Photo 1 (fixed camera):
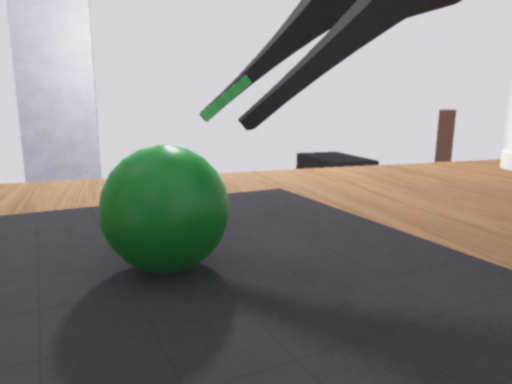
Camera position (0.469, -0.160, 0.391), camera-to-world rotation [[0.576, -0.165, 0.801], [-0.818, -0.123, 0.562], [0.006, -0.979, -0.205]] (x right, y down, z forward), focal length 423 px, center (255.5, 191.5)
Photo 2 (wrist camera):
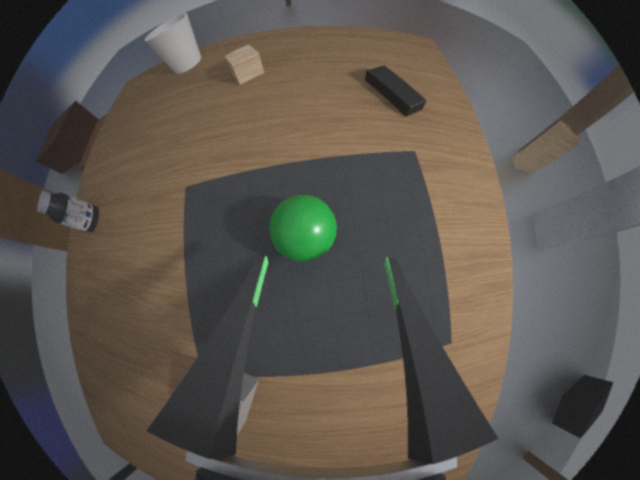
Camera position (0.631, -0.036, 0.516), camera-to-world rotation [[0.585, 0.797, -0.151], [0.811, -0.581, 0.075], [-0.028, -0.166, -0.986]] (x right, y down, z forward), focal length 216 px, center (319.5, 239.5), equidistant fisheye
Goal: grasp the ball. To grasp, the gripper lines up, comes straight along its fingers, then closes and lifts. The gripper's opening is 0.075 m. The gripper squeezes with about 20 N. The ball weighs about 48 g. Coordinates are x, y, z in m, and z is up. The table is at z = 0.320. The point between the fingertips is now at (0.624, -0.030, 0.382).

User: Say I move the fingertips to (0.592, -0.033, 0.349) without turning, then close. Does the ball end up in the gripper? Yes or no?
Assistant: Yes

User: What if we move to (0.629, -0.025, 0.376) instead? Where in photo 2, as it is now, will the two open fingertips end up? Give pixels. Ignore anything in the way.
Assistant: (280, 262) and (393, 263)

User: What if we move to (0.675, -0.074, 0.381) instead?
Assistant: (259, 359) and (374, 362)

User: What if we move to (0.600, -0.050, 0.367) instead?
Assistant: (234, 249) and (336, 251)

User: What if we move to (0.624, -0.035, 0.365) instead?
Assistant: (267, 265) and (373, 267)
